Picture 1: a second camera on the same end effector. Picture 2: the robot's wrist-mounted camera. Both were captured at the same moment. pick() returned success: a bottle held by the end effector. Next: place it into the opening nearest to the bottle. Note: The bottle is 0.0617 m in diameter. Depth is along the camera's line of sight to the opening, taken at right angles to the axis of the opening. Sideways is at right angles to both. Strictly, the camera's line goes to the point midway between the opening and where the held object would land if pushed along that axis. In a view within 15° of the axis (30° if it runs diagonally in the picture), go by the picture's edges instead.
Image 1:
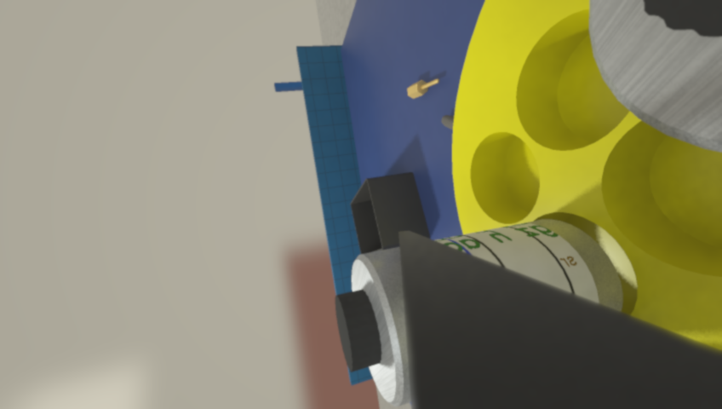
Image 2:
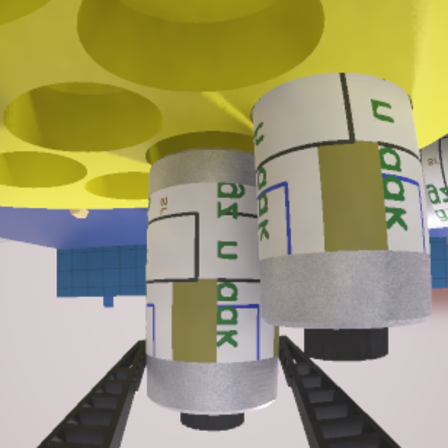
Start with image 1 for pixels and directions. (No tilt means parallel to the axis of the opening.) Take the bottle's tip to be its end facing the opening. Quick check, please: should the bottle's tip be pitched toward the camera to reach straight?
Yes
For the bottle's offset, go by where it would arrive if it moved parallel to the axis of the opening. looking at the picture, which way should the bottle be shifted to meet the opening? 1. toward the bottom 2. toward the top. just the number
2
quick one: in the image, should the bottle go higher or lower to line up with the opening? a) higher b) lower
a
